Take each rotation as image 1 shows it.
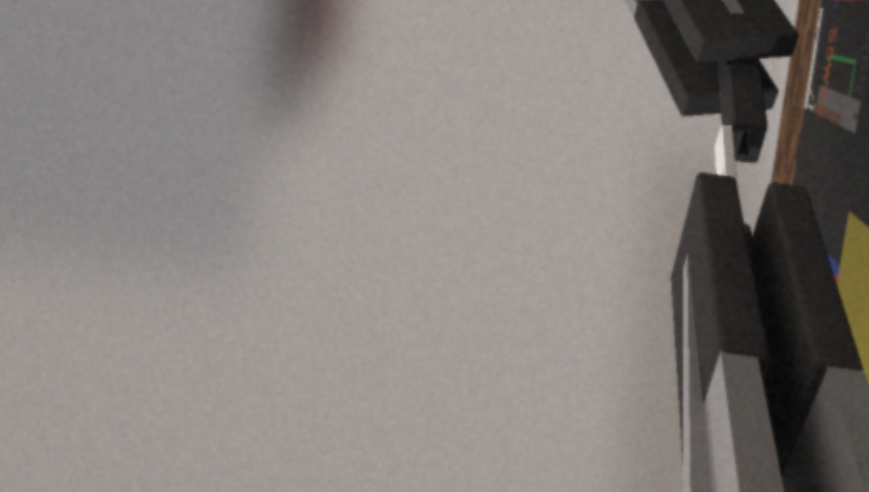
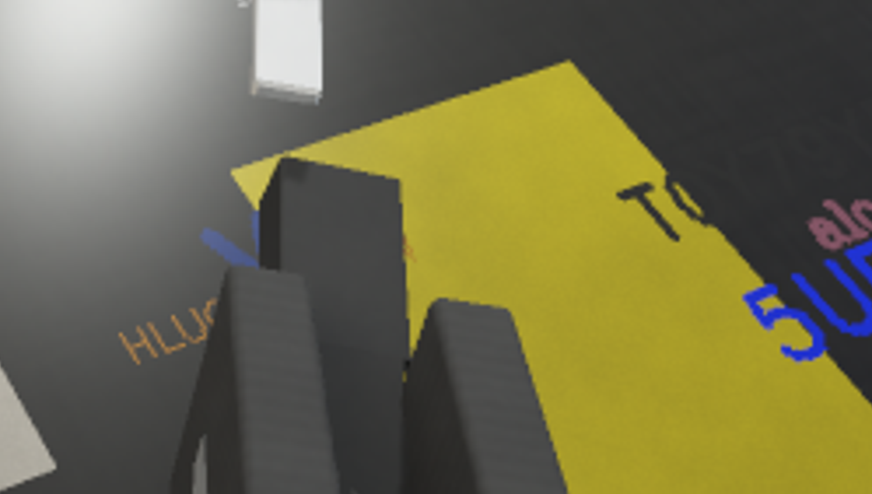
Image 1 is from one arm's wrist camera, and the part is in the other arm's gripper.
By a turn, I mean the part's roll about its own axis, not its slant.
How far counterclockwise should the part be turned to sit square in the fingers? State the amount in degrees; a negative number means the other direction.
-3
